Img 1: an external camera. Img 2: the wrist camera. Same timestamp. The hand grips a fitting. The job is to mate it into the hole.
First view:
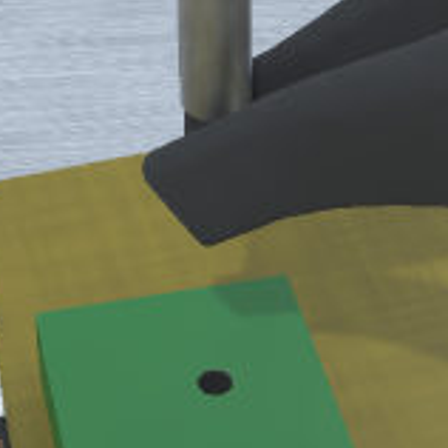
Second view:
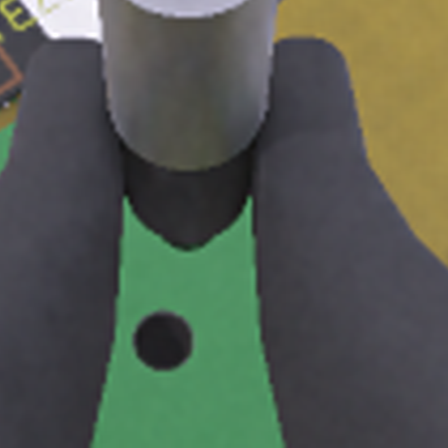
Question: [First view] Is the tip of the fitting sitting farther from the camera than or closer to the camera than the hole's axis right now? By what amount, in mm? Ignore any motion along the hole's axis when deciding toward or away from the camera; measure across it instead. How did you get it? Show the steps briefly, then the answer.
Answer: The first view: tip at (218, 223), hole at (215, 382)
The second view: tip at (187, 221), hole at (163, 340)
Let g be the gap along the axis, d the offset away from the first view's camera, and s the offset to the right in the first view
s ≈ 0.0 mm
In the first view it looks 24.3 mm out along the axis: 0.68 g + 0.73 d = 24.3
In the second view it looks 0.0 mm across the axis (right is positive): 0.82 d + 0.57 s = 0.0
Solving: g = 35.7 mm, d = 0.0 mm
So: 0.0 mm
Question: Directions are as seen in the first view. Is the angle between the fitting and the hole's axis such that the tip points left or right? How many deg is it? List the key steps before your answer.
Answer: Tip at (218, 223)
30 mm back along its center line: (215, 73)
If it were straight, that would be at (220, 65)
The difference has a component of 5.2 px left
At about 7.02 px/mm, that's 5.2 / 7.02 = 0.7 mm
Its rear end leans asin(0.7 / 30) = 1° that way, so its tip points right
So: 1 deg right
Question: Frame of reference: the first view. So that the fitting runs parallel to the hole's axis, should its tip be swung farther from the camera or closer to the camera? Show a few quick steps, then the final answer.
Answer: Tip at (218, 223)
30 mm back along its center line: (215, 73)
If it were straight, that would be at (220, 65)
The difference has a component of 7.6 px closer to the camera
At about 4.19 px/mm, that's 7.6 / 4.19 = 1.8 mm
Its rear end leans asin(1.8 / 30) = 3° that way, so its tip points farther from the camera
So: Closer
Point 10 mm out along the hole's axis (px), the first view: (215, 340)
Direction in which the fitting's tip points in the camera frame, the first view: [0.02, 0.72, 0.70]
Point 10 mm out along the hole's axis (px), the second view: (169, 312)
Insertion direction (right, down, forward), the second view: [-0.07, 0.46, 0.89]
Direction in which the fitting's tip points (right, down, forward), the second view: [0.00, 0.45, 0.89]
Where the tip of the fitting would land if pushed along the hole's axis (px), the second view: (163, 340)
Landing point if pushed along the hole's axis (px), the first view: (215, 382)
